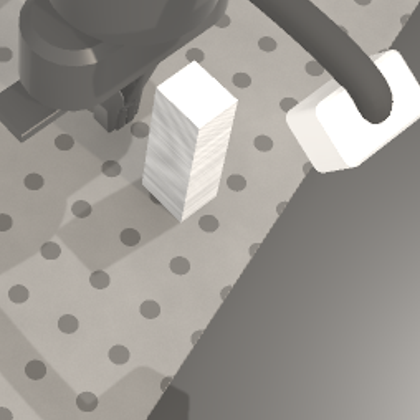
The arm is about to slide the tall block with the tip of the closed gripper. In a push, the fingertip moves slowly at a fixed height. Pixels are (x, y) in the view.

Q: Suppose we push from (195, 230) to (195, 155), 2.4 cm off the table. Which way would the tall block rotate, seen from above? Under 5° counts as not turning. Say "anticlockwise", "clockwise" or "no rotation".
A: anticlockwise

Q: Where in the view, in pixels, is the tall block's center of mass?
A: (187, 144)
